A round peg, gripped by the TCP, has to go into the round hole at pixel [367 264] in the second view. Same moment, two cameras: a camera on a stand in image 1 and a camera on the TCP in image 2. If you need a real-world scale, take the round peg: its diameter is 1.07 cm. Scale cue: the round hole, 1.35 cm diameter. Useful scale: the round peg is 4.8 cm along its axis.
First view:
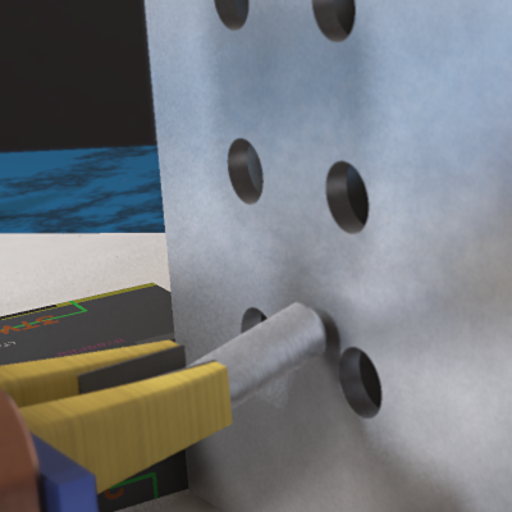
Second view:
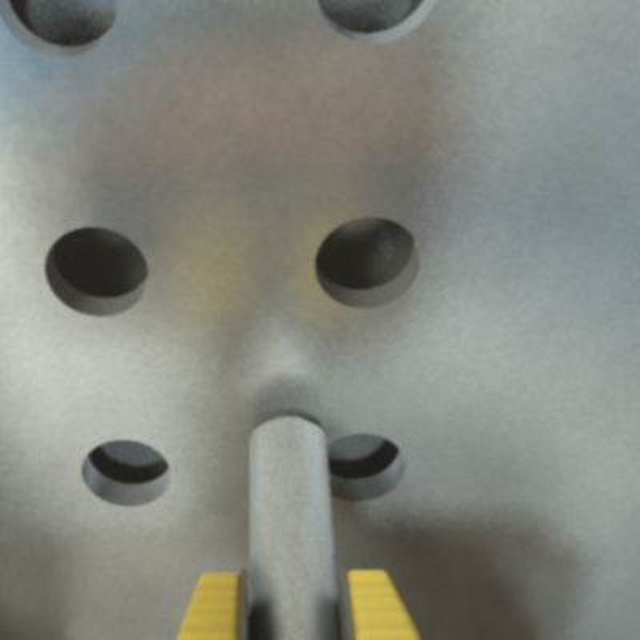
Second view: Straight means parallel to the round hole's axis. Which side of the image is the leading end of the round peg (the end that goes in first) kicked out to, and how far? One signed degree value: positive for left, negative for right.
-3°
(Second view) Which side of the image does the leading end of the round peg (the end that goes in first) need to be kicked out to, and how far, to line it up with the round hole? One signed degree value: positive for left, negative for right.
3°
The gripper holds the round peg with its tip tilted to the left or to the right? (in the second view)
The tip is tilted to the right.
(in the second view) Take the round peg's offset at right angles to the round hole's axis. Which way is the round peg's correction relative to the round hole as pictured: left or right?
Right
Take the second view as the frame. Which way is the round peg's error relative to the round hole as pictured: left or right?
Left
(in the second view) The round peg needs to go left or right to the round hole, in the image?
Right
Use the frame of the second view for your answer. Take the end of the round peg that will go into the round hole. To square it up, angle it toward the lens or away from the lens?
Away from the lens
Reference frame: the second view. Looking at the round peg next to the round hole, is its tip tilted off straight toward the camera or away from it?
Its tip is tilted off toward the camera.
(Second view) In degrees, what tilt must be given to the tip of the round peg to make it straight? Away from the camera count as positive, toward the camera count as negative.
+15°
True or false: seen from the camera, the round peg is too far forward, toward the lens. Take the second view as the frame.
False
